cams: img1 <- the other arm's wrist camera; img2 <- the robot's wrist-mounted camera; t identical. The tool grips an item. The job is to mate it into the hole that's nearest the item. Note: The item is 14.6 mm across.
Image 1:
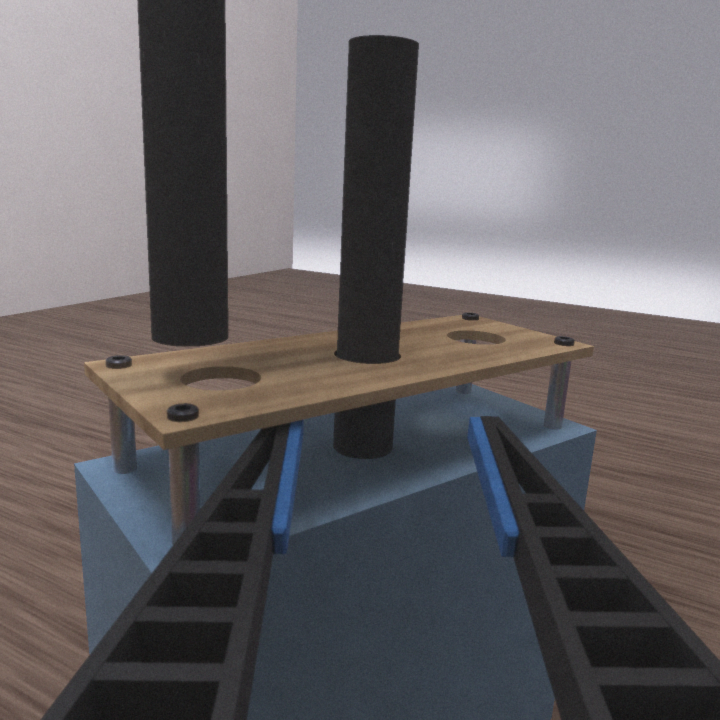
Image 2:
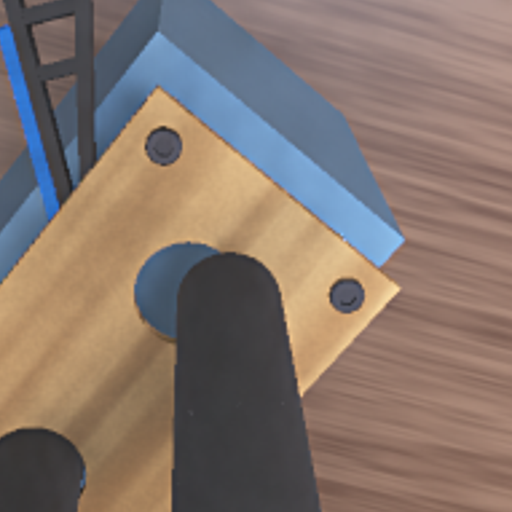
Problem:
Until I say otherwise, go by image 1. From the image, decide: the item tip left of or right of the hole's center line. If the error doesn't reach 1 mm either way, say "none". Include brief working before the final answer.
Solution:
Tip at (190, 337), hole at (221, 377)
Gap along the axis ≈ 8.2 mm
Pushed straight in, it lands at (191, 376)
Its miss has a component of 29.7 px left
Scale that way ≈ 5.14 px/mm
Offset = 29.7 / 5.14 = 5.8 mm
Final answer: left
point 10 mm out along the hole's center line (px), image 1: (220, 329)
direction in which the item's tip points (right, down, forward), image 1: [-0.05, 0.96, 0.27]
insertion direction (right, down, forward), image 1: [-0.05, 0.96, 0.27]
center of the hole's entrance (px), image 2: (188, 295)
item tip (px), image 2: (229, 303)
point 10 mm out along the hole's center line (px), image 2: (188, 318)
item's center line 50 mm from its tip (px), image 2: (241, 457)
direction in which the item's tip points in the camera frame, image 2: [-0.01, -0.43, 0.90]
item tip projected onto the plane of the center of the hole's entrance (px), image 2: (227, 284)
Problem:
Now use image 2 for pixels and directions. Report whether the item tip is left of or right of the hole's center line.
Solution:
right
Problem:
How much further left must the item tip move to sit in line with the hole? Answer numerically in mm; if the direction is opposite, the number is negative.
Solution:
5.7
